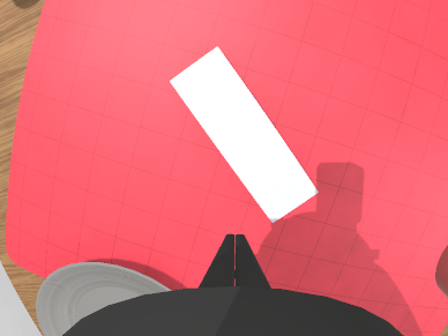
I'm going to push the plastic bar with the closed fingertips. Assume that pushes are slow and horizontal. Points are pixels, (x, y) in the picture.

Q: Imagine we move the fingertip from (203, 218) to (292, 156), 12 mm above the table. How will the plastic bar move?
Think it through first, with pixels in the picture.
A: In the picture, it goes mostly right.
The center of mass is at (246, 136).
The push's line passes below the center of mass.
Pushing right, below the center of mass, turns it counterclockwise.
Answer: It slides, and turns counterclockwise by about 35° (seen from above).
